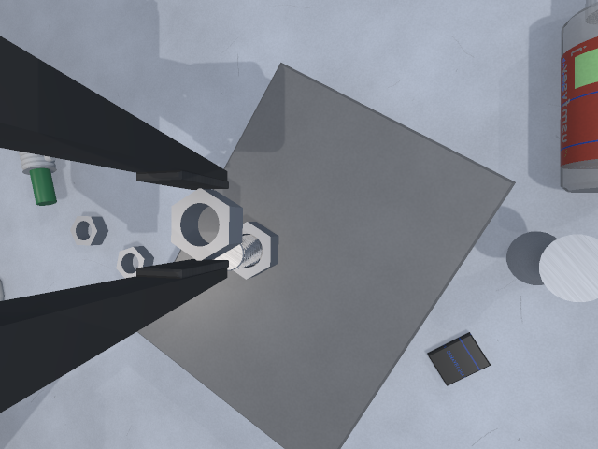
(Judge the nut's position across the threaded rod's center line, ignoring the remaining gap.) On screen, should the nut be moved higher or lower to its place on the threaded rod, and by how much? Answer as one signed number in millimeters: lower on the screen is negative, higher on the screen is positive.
-8 mm
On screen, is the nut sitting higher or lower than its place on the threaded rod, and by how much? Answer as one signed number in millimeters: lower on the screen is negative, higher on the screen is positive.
+8 mm
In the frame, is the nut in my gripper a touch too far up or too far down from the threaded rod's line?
up
